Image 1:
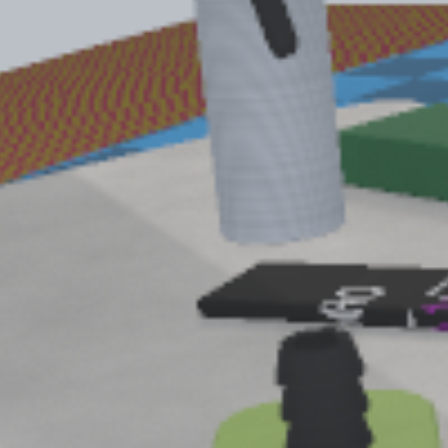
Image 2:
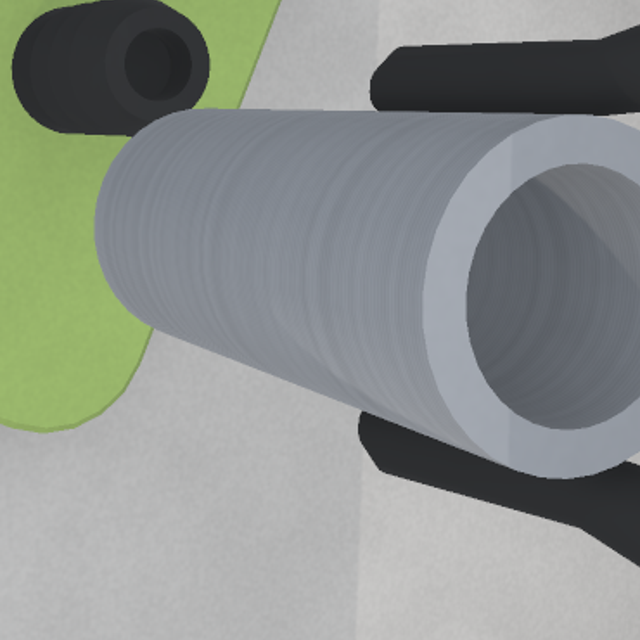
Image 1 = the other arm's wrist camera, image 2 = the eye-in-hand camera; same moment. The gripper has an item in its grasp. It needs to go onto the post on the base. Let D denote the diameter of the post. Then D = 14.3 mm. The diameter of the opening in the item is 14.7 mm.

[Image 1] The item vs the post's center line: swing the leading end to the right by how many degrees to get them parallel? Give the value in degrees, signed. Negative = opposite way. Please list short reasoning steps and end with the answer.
Leading end at (283, 228)
20 mm back along its center line: (270, 105)
If it were straight, that would be at (267, 106)
The difference has a component of 3.1 px to the right
At about 6.41 px/mm, that's 3.1 / 6.41 = 0.5 mm
Its back end leans asin(0.5 / 20) = 1° that way, so its leading end points to the left
=> +1
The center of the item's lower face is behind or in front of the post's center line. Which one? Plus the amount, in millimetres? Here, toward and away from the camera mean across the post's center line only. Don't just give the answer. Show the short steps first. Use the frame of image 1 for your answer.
Image 1: leading end at (283, 228), post at (315, 340)
Image 2: leading end at (201, 223), post at (158, 64)
Let g be the gap along the axis, d the offset away from image 1's camera, and s the offset to the right in image 1
s ≈ -2.7 mm
In image 1 it looks 18.4 mm out along the axis: 0.95 g + 0.32 d = 18.4
In image 2 it looks 14.1 mm across the axis (down is positive): 0.91 d - 0.41 s = 14.1
Solving: g = 14.6 mm, d = 14.3 mm
=> Behind, 14.3 mm
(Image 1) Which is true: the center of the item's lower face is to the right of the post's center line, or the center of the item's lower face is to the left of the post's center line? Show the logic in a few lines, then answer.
Leading end at (283, 228), post at (315, 340)
Gap along the axis ≈ 14.6 mm
Pushed straight on, it lands at (295, 314)
Its miss has a component of 16.9 px to the left
Scale that way ≈ 6.32 px/mm
Offset = 16.9 / 6.32 = 2.7 mm
=> Left
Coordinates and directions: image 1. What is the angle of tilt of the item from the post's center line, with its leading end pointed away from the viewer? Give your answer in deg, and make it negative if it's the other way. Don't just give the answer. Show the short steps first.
If it were straight, the item would be seen about 75° from end-on
It's seen about 76° from end-on
Its back end leans 76 - 75 = 1° away from the viewer, so its leading end points toward the viewer
=> -1
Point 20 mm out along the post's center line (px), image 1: (299, 215)
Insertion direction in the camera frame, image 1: [0.11, 0.90, 0.43]
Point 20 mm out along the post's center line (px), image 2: (253, 58)
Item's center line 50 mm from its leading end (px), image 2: (563, 293)
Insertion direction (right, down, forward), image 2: [-0.44, -0.02, 0.90]
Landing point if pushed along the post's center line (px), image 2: (135, 212)
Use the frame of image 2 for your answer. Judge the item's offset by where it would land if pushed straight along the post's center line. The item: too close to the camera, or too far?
Too close
